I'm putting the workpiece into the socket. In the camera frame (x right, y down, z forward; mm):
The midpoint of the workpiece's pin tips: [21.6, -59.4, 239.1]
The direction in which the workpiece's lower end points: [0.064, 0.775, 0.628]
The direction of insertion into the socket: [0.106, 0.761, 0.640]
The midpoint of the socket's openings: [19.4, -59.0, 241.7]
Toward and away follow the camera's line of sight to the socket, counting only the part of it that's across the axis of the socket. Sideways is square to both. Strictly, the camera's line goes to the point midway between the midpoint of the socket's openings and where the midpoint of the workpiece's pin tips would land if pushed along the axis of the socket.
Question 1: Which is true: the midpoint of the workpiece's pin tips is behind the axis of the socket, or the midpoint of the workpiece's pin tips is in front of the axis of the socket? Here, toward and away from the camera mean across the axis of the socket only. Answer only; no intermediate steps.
In front

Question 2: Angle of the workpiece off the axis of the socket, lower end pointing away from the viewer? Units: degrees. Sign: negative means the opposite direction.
-1.2

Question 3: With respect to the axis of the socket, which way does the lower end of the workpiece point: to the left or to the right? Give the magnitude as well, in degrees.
Left, 2.4°

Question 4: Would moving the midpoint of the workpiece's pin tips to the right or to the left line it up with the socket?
Left
